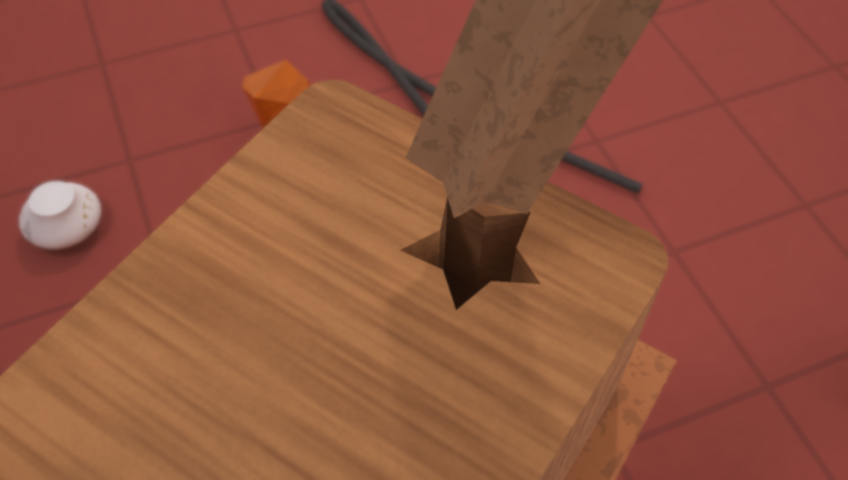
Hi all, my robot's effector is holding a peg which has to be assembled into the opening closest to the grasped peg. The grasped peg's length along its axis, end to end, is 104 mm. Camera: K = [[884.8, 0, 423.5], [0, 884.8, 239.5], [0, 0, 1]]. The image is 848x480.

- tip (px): (470, 175)
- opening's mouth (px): (475, 248)
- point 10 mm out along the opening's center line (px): (478, 209)
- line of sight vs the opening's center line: 35°
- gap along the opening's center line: 11.9 mm
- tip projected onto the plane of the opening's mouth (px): (466, 222)

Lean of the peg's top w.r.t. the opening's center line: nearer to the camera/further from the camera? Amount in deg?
6° further

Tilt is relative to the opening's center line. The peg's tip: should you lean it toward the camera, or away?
away

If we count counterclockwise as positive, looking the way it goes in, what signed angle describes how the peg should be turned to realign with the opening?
2°

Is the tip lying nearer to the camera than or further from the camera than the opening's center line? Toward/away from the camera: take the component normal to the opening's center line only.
further

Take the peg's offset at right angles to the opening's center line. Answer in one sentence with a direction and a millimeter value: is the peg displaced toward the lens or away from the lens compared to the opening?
It is displaced 4.9 mm away from the lens.
